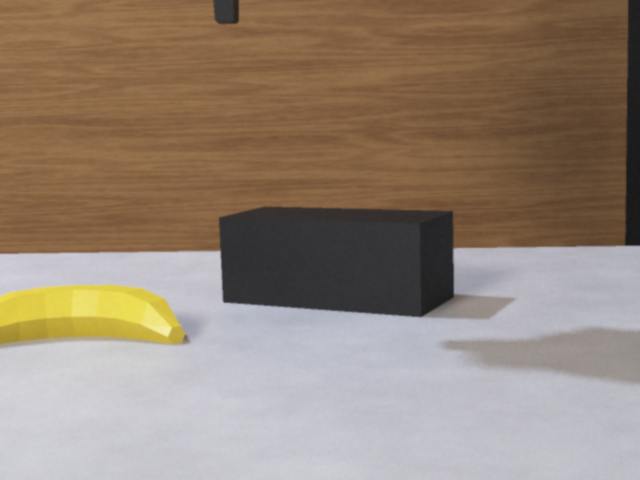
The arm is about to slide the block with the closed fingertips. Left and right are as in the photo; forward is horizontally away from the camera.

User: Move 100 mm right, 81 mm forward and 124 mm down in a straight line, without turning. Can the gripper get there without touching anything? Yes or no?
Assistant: No
